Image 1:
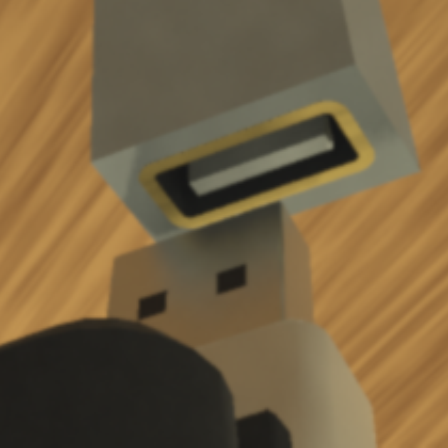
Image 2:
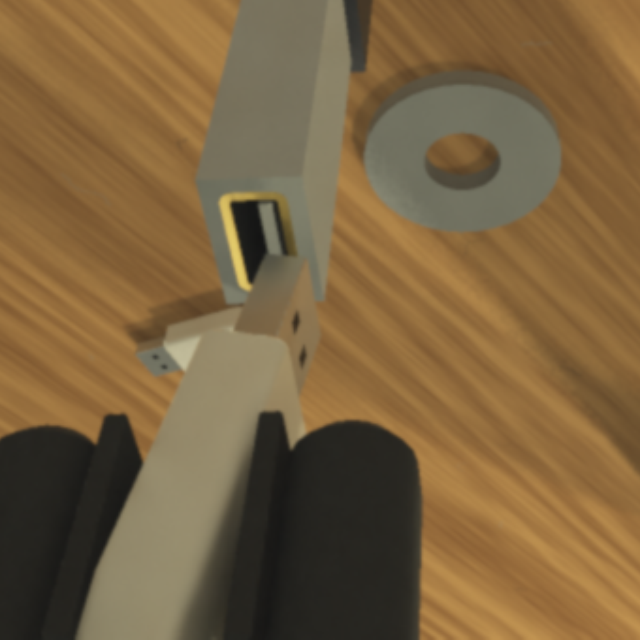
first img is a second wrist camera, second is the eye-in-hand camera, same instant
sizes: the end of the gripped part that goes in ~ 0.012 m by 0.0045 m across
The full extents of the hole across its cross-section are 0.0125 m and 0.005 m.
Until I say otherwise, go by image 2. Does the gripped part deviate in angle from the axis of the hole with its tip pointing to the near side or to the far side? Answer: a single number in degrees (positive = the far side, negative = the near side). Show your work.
If it were straight, the gripped part would be seen about 49° from end-on
It's seen about 52° from end-on
Its back end leans 52 - 49 = 3° to the far side, so its tip points to the near side
So: -3

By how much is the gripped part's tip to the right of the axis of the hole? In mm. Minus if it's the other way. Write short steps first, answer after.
Tip at (294, 294), hole at (262, 243)
Gap along the axis ≈ 2.7 mm
Pushed straight in, it lands at (297, 274)
Its miss has a component of 39.2 px right
Scale that way ≈ 9.61 px/mm
Offset = 39.2 / 9.61 = 4.1 mm
So: +4.1

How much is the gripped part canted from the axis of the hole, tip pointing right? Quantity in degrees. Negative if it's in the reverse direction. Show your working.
Tip at (294, 294)
30 mm back along its center line: (191, 560)
If it were straight, that would be at (256, 566)
The difference has a component of 64.8 px left
At about 11.98 px/mm, that's 64.8 / 11.98 = 5.4 mm
Its back end leans asin(5.4 / 30) = 10° that way, so its tip points right
So: +10

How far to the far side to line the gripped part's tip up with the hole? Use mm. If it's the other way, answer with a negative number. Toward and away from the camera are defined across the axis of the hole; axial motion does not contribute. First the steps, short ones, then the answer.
Image 2: tip at (294, 294), hole at (262, 243)
Image 1: tip at (210, 251), hole at (255, 166)
Let g be the gap along the axis, d the offset away from image 2's camera, and s the offset to the right in image 2
s ≈ 4.1 mm
In image 2 it looks 4.6 mm out along the axis: 0.73 g + 0.69 d - 0.02 s = 4.6
In image 1 it looks -3.5 mm across the axis (right is positive): -0.99 d + 0.11 s = -3.5
Solving: g = 2.6 mm, d = 4.0 mm
So: -4.0
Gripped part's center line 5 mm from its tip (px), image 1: (208, 310)
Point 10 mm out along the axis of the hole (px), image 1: (270, 301)
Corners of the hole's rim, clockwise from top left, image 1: (151, 174), (330, 109), (361, 158), (186, 219)
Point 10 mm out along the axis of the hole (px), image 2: (249, 318)
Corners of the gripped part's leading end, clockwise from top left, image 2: (265, 251), (307, 256), (322, 334), (281, 329)
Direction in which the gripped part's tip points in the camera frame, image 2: [0.22, -0.61, 0.76]
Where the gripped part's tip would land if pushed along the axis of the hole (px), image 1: (208, 217)

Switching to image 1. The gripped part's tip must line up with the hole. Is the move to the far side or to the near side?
Near side

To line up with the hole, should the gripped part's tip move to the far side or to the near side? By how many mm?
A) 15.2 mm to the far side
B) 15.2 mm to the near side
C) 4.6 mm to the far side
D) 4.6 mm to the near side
D
